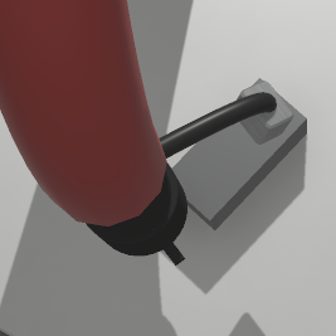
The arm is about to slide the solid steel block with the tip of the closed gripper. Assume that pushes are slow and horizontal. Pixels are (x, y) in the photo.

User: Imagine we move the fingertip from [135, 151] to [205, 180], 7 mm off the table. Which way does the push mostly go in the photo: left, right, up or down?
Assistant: right

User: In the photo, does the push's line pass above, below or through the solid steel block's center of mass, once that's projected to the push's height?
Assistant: Below it

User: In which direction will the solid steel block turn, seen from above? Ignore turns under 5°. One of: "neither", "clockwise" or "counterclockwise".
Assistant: counterclockwise
